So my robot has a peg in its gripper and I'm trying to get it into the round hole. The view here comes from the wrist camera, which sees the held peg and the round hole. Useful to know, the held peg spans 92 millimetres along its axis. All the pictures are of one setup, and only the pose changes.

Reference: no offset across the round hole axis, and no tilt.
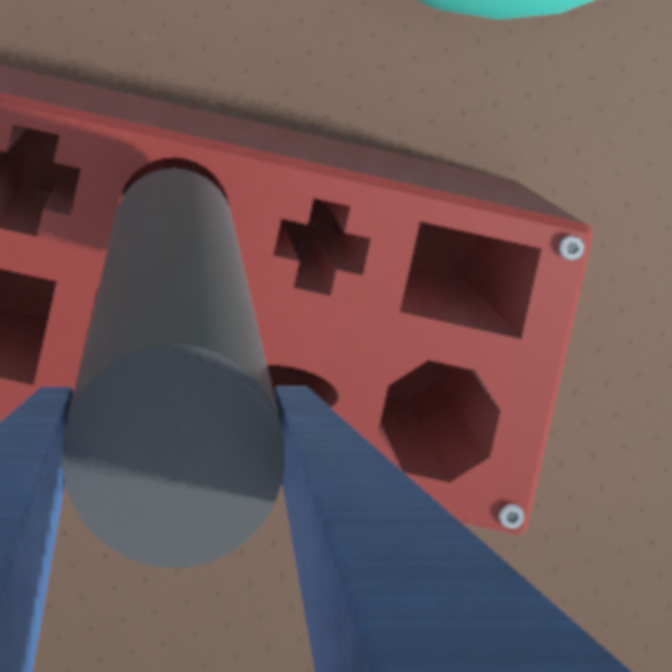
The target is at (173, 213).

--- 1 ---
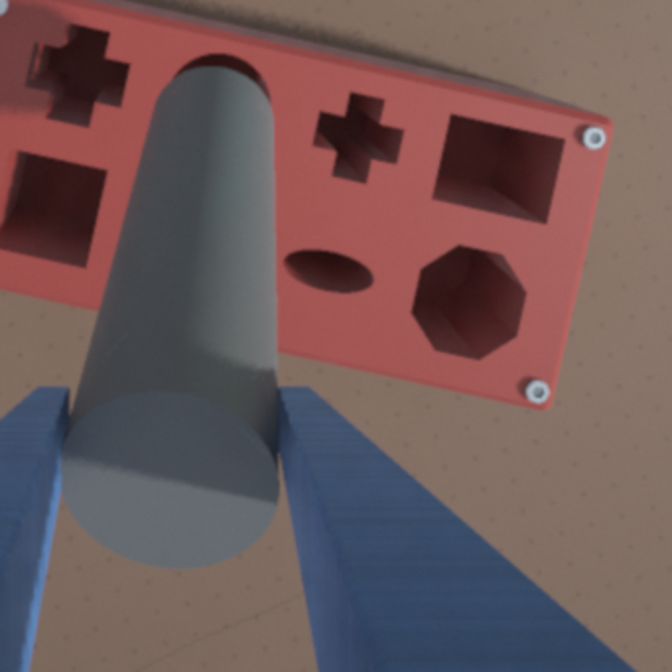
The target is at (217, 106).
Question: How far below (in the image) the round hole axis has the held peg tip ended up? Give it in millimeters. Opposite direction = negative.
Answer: -0.7
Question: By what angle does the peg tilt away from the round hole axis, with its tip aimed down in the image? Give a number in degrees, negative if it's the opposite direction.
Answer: -17
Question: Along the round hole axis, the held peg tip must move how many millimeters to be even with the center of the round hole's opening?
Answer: Hard to tell when looking along the axis: about 18 to 41 mm. A look from the side would help.

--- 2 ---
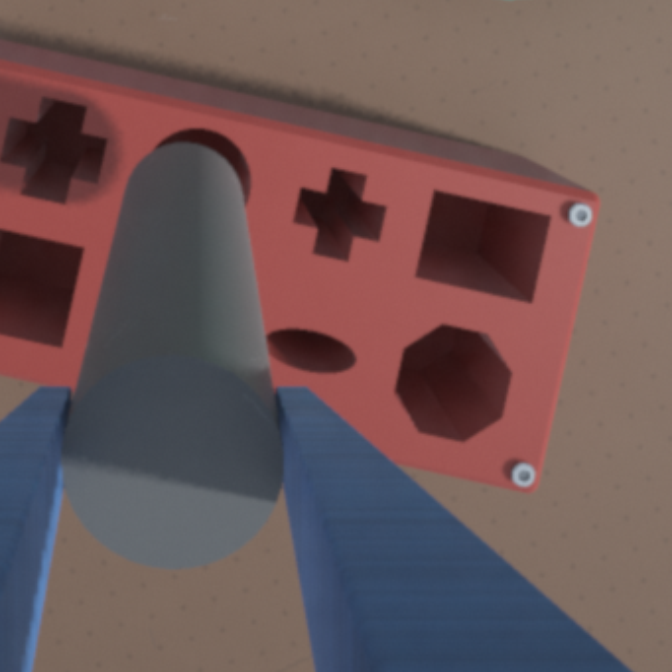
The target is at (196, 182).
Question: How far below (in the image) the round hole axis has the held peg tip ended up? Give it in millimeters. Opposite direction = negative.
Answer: -0.5
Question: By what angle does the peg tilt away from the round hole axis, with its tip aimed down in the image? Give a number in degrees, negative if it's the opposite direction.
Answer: -5
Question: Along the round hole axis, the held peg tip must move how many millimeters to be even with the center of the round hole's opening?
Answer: Hard to tell when looking along the axis: about 10 to 33 mm. A look from the side would help.

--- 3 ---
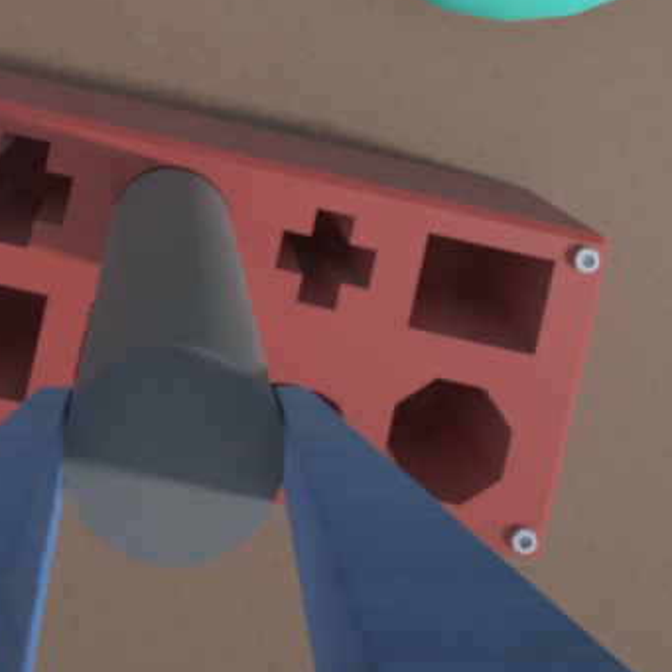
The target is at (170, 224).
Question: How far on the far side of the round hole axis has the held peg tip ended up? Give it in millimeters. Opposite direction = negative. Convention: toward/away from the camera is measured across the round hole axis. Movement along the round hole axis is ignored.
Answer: 0.0
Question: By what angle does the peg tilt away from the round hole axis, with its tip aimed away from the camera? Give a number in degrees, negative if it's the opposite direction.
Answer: 0
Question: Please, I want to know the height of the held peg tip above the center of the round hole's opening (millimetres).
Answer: 2.6 mm

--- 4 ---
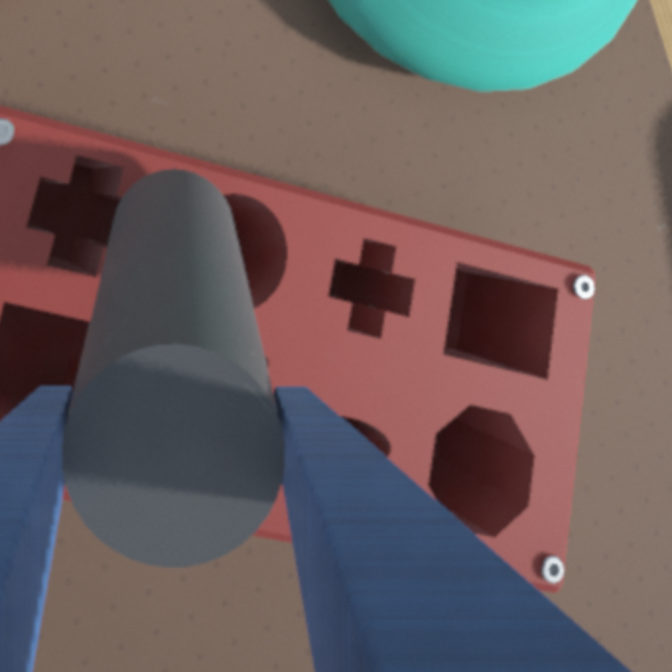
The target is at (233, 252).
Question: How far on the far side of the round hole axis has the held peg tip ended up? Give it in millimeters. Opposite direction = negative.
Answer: -16.5
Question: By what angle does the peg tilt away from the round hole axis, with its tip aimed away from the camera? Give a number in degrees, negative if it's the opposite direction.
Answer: +12
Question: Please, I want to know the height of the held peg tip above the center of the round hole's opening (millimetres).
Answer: 6.1 mm

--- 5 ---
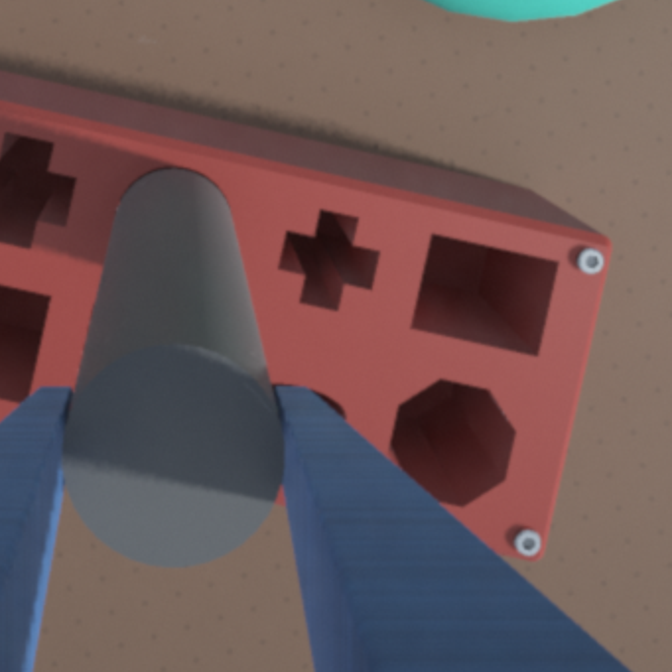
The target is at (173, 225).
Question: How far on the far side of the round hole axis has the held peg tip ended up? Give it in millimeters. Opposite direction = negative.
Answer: 0.0
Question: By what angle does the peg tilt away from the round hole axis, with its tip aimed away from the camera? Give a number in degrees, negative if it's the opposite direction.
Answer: 0
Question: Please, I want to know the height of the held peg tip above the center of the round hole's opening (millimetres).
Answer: 2.4 mm

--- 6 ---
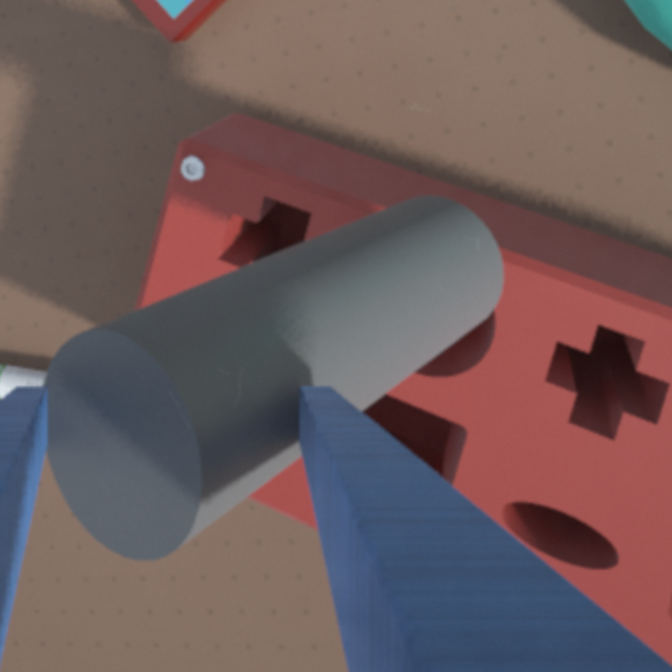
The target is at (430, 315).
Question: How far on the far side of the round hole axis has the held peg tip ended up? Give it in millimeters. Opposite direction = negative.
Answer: -15.4
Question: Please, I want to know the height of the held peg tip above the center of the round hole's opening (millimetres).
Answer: 13.5 mm

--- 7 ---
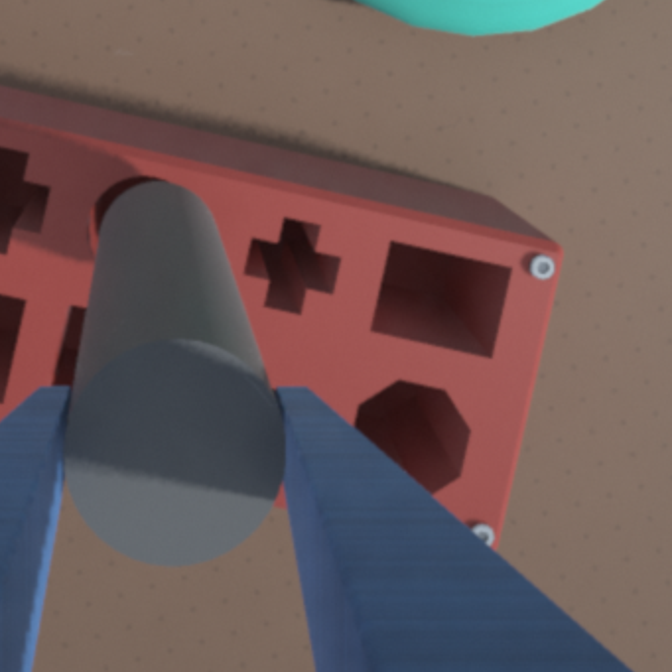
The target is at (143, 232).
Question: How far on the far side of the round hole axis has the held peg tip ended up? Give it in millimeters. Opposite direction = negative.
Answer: -1.6
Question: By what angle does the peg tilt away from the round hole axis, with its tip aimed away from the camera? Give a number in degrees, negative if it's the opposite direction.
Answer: +2
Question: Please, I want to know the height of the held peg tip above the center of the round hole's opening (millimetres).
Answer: 11.4 mm
